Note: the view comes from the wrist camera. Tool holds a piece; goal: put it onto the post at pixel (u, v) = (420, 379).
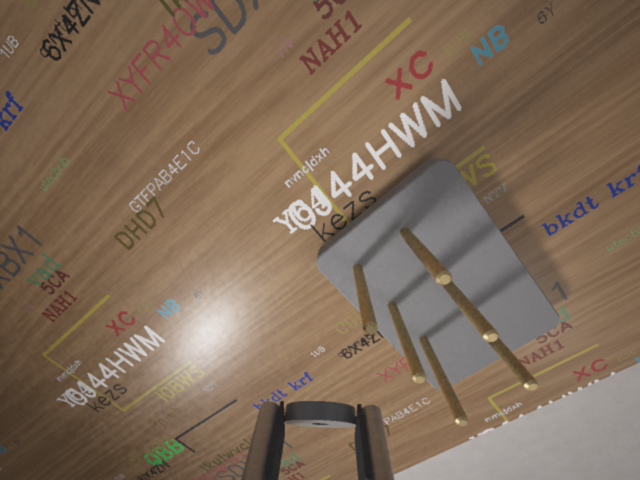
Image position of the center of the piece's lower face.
[320, 406]

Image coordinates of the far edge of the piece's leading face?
[328, 411]

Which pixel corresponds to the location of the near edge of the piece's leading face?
[311, 400]

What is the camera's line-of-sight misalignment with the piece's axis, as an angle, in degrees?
83

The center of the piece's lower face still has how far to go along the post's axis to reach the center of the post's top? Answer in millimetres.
15.3 mm

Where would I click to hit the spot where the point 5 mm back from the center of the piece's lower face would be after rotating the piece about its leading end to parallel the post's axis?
[320, 419]

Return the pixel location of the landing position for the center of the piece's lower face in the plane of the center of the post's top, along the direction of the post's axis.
[321, 374]

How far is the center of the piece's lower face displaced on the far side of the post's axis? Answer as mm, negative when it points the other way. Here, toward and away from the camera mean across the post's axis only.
-10.4

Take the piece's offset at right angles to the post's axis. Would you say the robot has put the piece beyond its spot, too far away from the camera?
No

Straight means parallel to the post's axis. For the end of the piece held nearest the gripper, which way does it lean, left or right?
left

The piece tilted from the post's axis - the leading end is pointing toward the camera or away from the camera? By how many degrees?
30° toward

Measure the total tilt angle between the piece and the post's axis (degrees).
30
